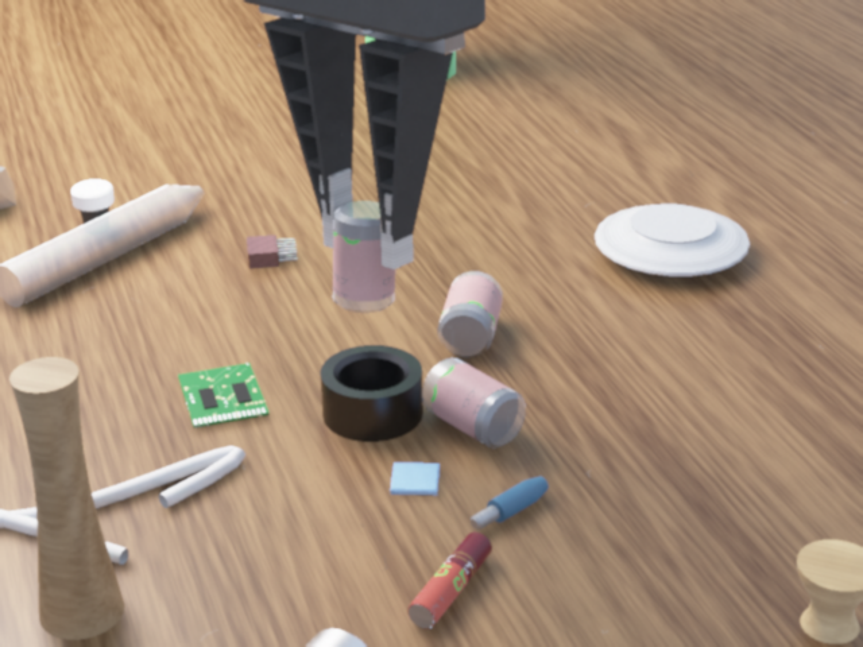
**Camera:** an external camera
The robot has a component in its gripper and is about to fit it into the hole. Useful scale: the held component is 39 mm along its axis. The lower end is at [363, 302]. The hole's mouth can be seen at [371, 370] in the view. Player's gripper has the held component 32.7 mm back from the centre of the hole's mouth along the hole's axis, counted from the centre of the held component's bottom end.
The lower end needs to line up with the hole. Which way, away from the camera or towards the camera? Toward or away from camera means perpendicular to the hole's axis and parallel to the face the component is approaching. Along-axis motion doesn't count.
Away
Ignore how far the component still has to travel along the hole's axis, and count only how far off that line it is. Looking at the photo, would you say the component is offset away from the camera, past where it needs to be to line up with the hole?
No
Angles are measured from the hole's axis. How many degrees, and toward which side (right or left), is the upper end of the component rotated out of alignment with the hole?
3° to the right
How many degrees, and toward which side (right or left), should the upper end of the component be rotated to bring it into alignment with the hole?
3° to the left
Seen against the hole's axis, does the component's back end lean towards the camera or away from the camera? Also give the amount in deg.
Away, 5°
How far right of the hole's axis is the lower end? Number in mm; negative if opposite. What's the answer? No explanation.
-2.1
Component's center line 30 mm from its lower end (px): [365, 231]
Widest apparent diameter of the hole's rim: 66 px
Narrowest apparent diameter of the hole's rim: 35 px
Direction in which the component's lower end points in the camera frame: [-0.04, 0.91, 0.41]
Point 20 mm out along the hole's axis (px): [369, 328]
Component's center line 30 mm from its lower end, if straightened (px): [360, 234]
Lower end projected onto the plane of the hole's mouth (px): [366, 373]
